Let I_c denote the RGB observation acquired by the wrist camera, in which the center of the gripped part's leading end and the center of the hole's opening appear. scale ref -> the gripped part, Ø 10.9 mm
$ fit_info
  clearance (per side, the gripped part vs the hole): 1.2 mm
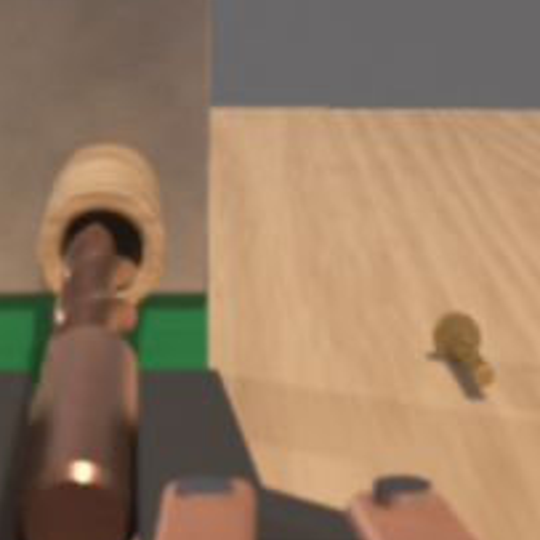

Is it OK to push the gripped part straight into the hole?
Yes. It's lined up and straight, so slide it straight in.
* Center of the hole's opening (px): (101, 251)
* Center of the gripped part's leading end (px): (100, 258)
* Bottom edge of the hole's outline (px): (102, 293)
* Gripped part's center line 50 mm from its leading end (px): (93, 335)
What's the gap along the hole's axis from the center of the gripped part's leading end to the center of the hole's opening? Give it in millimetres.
Hard to tell when looking along the axis: roughly 0 to 22 mm. A look from the side would settle it.
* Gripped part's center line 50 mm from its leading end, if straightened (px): (93, 335)
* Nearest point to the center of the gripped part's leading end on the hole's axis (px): (100, 259)
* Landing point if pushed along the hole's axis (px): (101, 250)
